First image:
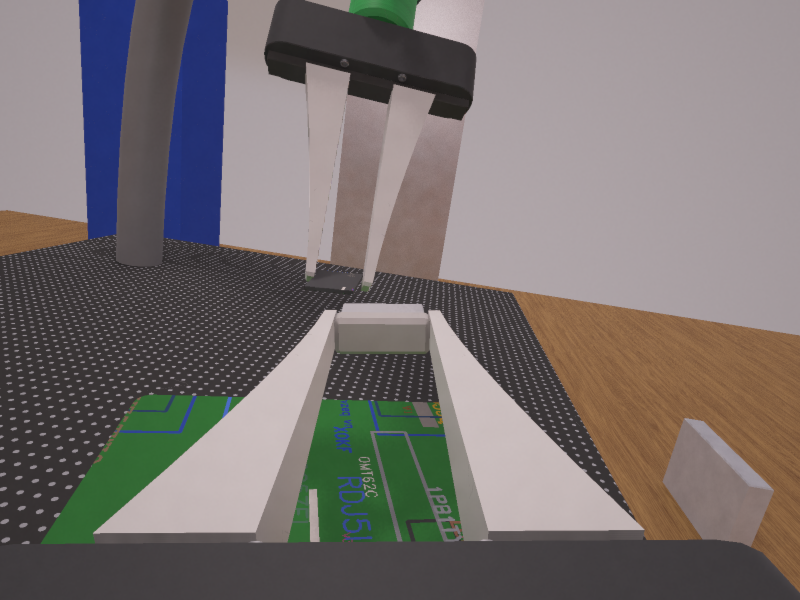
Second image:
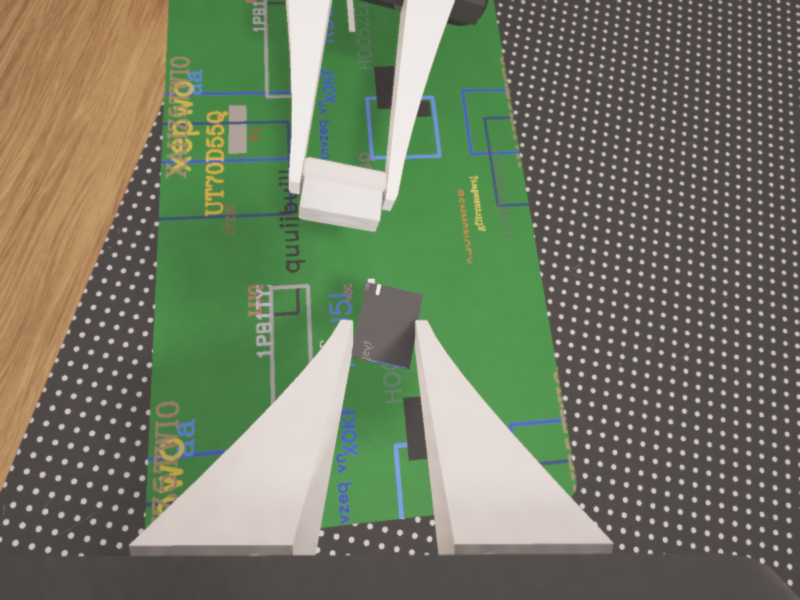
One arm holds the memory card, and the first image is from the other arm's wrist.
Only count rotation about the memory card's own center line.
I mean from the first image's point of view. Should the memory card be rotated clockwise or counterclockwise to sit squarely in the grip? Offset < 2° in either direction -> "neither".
Clockwise
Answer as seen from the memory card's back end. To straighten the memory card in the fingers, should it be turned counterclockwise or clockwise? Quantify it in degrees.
8° counterclockwise
